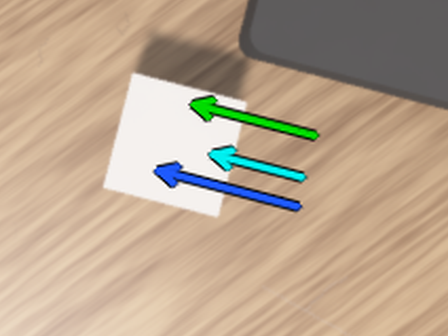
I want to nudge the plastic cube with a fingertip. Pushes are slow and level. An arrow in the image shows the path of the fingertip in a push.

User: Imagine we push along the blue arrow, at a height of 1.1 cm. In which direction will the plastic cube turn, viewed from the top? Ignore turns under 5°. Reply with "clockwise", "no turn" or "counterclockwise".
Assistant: clockwise
